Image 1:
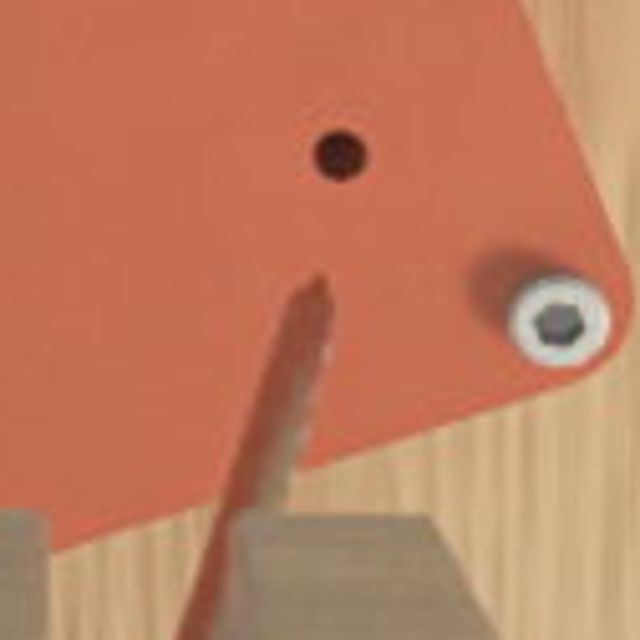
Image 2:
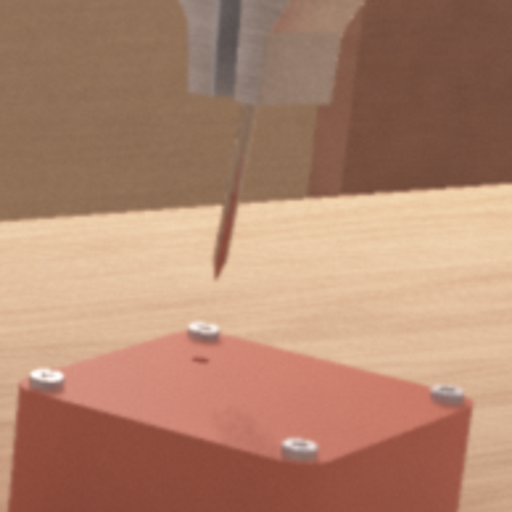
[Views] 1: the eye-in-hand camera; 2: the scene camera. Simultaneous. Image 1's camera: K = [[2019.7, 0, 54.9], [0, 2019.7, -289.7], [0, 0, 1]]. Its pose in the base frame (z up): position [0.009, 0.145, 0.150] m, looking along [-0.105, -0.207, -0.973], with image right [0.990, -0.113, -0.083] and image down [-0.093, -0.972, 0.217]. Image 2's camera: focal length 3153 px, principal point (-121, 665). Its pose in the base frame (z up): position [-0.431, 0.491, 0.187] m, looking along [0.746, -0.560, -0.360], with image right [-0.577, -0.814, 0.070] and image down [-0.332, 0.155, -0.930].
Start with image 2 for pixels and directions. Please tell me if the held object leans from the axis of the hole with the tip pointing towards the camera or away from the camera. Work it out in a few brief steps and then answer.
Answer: If it were straight, the held object would be seen about 76° from end-on
It's seen about 67° from end-on
Its tail end leans 76 - 67 = 9° towards the camera, so its tip points away from the camera
Answer: Away
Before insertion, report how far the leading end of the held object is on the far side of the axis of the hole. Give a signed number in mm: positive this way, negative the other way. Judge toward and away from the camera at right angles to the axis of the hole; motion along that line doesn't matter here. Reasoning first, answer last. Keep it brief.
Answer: Image 2: tip at (215, 280), hole at (200, 360)
Image 1: tip at (321, 277), hole at (340, 156)
Let g be the gap along the axis, d the offset away from image 2's camera, and s the offset to the right in image 2
s ≈ 1.2 mm
In image 2 it looks 15.4 mm out along the axis: 0.97 g + 0.26 d = 15.4
In image 1 it looks -2.0 mm across the axis (right is positive): 0.72 d - 0.7 s = -2.0
Solving: g = 16.3 mm, d = -1.6 mm
Answer: -1.6
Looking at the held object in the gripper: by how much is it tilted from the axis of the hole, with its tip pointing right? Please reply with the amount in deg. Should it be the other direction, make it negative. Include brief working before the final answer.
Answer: Tip at (215, 280)
30 mm back along its center line: (244, 134)
If it were straight, that would be at (232, 126)
The difference has a component of 12.8 px right
At about 5.34 px/mm, that's 12.8 / 5.34 = 2.4 mm
Its tail end leans asin(2.4 / 30) = 5° that way, so its tip points left
Answer: -5
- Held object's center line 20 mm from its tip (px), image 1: (265, 461)
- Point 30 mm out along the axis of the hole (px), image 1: (371, 408)
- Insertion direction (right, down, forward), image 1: [0.08, -0.22, 0.97]
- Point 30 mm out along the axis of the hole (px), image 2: (217, 208)
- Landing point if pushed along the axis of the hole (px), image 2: (206, 362)
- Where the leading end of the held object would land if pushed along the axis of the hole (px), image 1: (310, 155)
